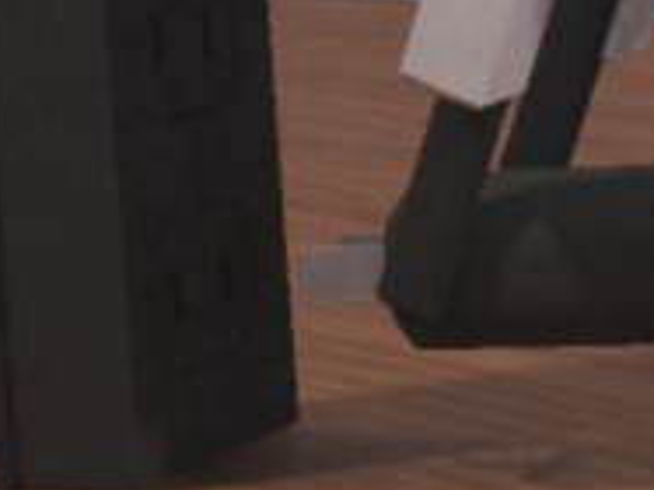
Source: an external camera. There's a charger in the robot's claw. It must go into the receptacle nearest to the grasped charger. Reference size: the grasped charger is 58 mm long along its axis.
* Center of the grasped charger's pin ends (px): [322, 264]
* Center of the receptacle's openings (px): [201, 285]
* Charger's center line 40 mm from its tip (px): [591, 255]
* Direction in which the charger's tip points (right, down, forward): [-0.90, 0.09, 0.43]
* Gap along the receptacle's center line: 19.6 mm
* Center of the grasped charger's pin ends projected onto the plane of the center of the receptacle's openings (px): [199, 262]

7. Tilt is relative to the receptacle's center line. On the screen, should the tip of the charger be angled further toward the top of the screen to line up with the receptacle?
Yes

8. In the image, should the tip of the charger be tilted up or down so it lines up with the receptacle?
up

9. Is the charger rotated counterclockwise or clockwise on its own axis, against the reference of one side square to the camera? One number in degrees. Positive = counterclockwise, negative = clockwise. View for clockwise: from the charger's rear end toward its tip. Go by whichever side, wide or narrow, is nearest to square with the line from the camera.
9

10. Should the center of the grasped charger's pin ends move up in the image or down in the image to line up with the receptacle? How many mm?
Down, 3.1 mm

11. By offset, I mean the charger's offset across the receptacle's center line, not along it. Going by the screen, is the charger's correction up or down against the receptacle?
The correction is down on the screen.

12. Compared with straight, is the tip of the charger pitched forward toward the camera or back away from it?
The tip is pitched forward toward the camera.

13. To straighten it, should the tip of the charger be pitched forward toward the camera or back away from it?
The tip should be pitched back away from the camera.

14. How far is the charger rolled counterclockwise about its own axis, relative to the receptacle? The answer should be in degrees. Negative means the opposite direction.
0
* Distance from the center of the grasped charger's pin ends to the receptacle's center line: 3.2 mm
